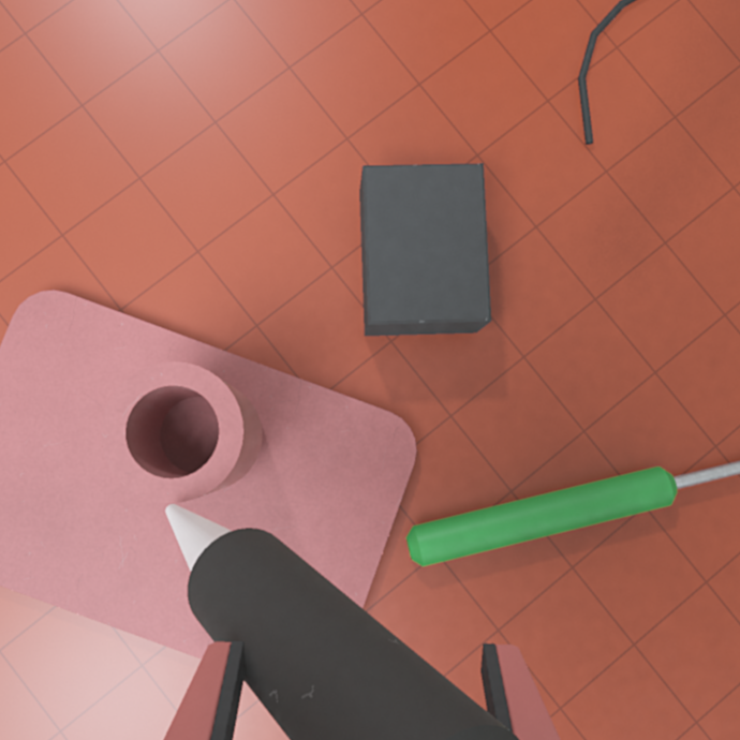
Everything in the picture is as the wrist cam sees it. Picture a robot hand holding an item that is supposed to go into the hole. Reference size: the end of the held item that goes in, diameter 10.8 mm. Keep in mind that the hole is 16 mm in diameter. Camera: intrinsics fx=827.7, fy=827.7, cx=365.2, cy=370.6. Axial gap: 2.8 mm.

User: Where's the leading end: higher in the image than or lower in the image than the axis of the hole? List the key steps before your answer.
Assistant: Leading end at (172, 510), hole at (172, 431)
Gap along the axis ≈ 2.8 mm
Pushed straight in, it lands at (175, 509)
Its miss has a component of 77.2 px toward the bottom of the picture
Scale that way ≈ 5.91 px/mm
Offset = 77.2 / 5.91 = 13.1 mm
Answer: Lower
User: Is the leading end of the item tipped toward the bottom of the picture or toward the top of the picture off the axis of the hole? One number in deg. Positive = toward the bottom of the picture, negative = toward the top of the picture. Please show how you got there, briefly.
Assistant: Leading end at (172, 510)
50 mm back along its center line: (303, 645)
If it were straight, that would be at (84, 544)
The difference has a component of 114.6 px toward the bottom of the picture
At about 9.23 px/mm, that's 114.6 / 9.23 = 12.4 mm
Its back end leans asin(12.4 / 50) = 14° that way, so its leading end points toward the top of the picture
Answer: -14
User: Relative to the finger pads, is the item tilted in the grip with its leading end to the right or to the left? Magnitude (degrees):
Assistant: Left, 30 deg
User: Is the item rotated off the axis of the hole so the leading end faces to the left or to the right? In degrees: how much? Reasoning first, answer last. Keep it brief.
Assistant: Leading end at (172, 510)
50 mm back along its center line: (303, 645)
If it were straight, that would be at (84, 544)
The difference has a component of 210.6 px to the right
At about 9.11 px/mm, that's 210.6 / 9.11 = 23.1 mm
Its back end leans asin(23.1 / 50) = 28° that way, so its leading end points to the left
Answer: Left, 28 deg
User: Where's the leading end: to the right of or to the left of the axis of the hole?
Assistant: Right
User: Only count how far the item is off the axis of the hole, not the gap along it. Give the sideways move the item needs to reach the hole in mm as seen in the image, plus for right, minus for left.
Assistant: -0.8 mm
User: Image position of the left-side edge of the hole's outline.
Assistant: (125, 431)
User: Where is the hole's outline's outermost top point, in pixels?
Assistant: (173, 385)
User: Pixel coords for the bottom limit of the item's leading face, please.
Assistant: (171, 516)
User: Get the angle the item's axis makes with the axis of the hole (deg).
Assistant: 32 deg
